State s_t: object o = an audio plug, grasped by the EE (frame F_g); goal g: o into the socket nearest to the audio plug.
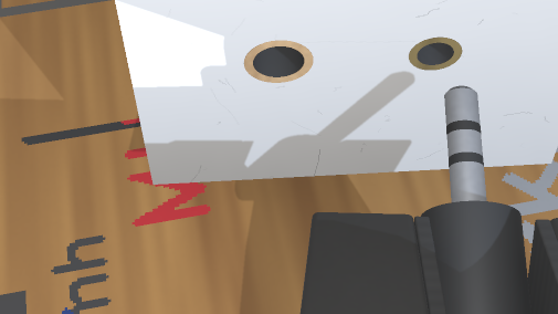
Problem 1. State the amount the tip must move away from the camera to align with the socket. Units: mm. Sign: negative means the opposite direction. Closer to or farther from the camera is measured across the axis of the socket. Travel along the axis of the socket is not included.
2

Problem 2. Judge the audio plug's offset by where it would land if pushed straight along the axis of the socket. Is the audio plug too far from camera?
No

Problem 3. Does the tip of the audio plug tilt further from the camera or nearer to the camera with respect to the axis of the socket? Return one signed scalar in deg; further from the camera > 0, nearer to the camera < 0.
-8

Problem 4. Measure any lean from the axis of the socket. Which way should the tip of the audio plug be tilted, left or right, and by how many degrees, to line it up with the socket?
Left, 7 degrees

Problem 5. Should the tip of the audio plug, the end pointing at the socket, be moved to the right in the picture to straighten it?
No

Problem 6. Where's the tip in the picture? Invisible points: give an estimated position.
(460, 90)

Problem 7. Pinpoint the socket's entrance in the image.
(435, 53)

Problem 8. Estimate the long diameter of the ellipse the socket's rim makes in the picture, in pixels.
37 px

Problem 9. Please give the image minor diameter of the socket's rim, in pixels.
22 px

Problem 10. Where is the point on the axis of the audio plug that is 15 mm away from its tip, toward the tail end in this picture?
(471, 227)

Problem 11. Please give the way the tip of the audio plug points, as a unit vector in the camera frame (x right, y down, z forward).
[0.03, -0.85, 0.52]

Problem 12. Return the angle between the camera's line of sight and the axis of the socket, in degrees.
54°

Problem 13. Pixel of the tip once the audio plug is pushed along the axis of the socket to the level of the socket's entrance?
(450, 41)

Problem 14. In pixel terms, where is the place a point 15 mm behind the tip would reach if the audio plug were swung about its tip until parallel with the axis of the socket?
(487, 216)
